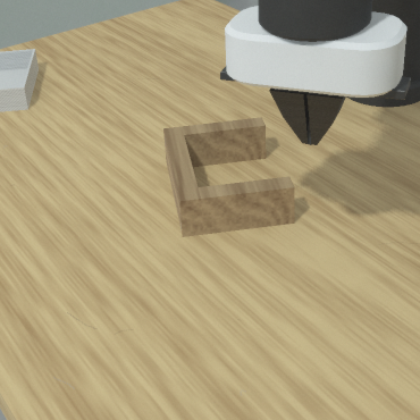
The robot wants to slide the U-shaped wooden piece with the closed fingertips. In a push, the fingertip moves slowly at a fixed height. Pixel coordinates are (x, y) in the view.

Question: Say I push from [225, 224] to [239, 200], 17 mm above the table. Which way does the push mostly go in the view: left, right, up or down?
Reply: up

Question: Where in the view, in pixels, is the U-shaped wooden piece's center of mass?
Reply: [210, 174]

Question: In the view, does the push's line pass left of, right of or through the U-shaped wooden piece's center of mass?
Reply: Right of it

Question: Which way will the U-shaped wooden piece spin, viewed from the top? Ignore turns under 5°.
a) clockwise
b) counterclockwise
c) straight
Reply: b
